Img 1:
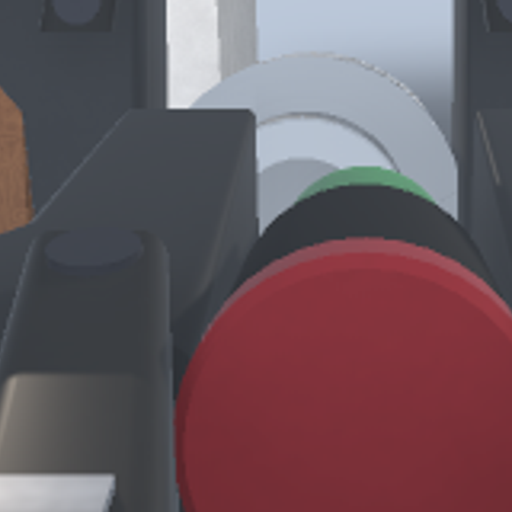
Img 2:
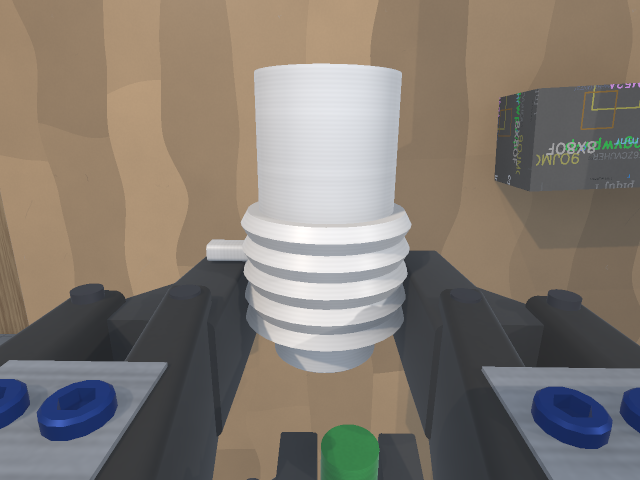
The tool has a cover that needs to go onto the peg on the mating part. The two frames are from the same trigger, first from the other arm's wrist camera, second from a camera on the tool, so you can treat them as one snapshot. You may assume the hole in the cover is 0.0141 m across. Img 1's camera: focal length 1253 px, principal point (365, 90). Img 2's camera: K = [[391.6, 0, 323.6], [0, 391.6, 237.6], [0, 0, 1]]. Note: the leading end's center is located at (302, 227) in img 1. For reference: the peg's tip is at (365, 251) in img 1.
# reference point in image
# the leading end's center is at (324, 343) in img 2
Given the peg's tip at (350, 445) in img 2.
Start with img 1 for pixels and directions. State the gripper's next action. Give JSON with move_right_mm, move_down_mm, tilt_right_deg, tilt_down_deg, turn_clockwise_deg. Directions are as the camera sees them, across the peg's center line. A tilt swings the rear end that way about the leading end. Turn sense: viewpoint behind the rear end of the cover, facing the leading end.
{"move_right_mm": 6.3, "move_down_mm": -2.4, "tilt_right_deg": 0, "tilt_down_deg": 0, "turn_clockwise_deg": 0}
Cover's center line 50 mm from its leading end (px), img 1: (320, 169)
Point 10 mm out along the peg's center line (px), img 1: (365, 230)
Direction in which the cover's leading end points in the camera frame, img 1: [0.00, 0.05, -1.00]
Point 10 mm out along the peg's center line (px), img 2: (351, 410)
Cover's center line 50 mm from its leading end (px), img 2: (327, 109)
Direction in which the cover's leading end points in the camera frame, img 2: [-0.01, 0.96, 0.28]
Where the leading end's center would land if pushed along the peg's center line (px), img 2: (323, 437)
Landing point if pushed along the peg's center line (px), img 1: (286, 281)

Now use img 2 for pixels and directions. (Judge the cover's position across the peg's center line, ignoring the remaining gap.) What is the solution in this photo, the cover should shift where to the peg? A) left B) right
B

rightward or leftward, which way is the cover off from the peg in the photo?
leftward
